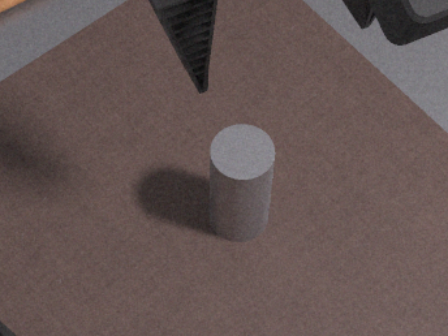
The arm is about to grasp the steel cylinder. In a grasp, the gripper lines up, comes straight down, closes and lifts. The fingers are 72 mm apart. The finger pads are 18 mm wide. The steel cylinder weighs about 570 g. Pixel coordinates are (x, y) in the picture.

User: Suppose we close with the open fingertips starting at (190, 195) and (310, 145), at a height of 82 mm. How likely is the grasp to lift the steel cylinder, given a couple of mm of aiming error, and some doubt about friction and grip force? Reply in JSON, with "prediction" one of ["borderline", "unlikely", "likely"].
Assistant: {"prediction": "unlikely"}
